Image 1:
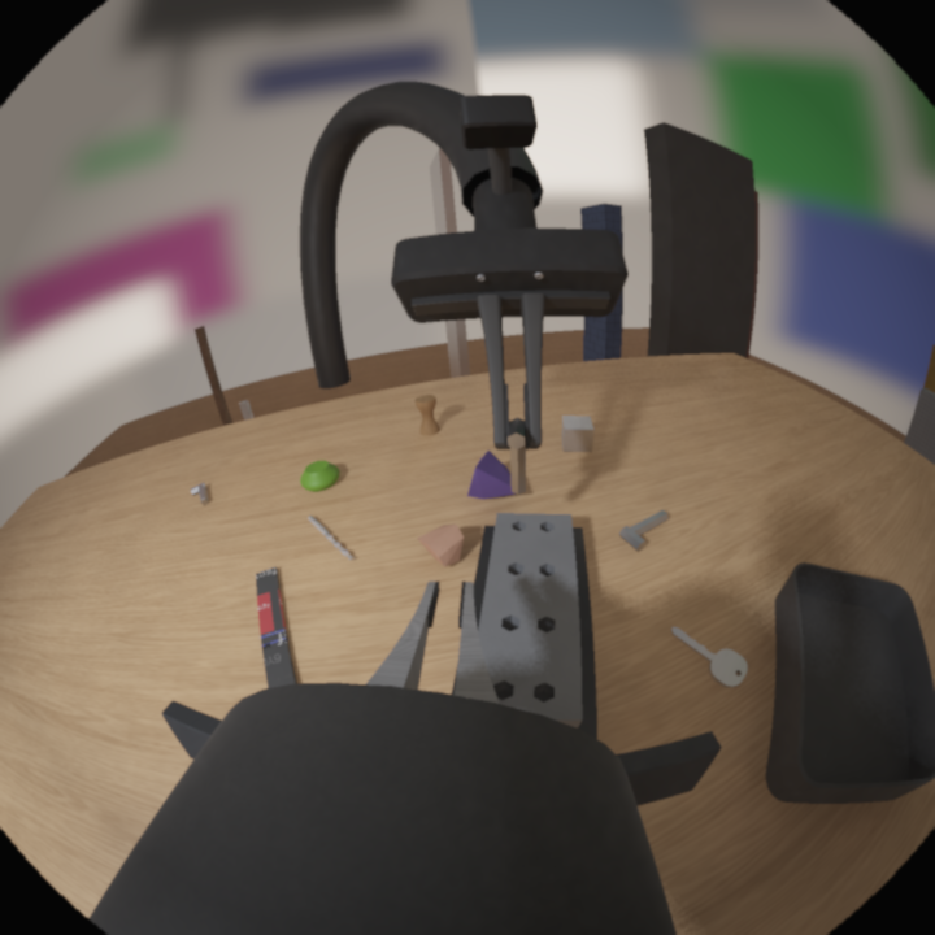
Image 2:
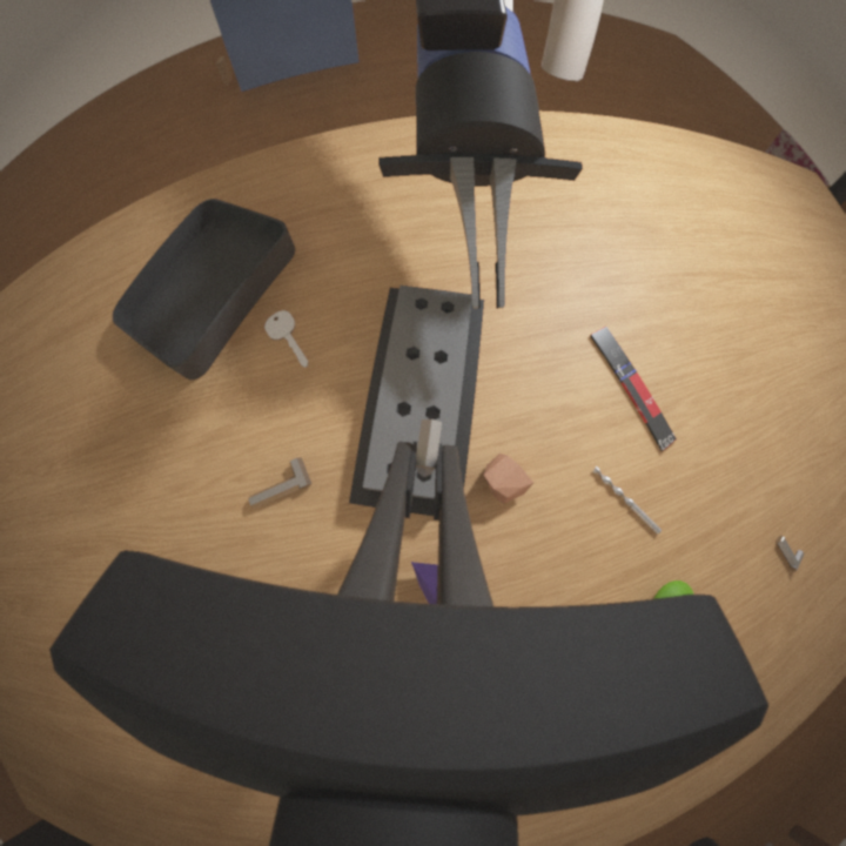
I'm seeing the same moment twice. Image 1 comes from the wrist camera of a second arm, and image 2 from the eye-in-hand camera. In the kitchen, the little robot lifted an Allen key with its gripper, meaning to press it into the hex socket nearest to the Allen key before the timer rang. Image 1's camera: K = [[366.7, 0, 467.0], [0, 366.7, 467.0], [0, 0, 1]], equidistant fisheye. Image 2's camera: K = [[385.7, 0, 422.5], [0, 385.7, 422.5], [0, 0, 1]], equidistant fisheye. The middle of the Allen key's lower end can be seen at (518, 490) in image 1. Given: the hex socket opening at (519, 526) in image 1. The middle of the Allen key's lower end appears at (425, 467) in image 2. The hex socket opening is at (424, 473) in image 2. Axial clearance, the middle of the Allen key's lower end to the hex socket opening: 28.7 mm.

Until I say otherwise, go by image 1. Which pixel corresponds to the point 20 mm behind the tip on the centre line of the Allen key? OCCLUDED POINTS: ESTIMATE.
(518, 461)
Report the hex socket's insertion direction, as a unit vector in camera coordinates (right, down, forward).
[0.08, 0.85, 0.52]
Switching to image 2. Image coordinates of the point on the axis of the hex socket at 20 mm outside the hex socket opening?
(424, 470)
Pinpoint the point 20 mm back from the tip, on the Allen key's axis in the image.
(425, 462)
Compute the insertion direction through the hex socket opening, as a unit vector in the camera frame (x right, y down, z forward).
[0.00, 0.24, 0.97]
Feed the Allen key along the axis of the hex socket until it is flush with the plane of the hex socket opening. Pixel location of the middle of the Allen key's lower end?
(424, 473)
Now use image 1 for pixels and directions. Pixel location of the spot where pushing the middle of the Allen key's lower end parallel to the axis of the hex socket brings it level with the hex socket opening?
(518, 526)
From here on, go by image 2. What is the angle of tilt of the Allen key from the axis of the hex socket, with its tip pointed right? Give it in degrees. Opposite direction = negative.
0
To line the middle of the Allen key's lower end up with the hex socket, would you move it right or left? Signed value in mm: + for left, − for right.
0.2
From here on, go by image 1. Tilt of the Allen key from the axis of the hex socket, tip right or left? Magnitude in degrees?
0°
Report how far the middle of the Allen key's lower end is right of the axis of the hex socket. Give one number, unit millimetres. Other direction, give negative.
-0.2
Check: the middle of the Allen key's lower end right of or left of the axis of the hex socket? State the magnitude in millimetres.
0.2 mm left
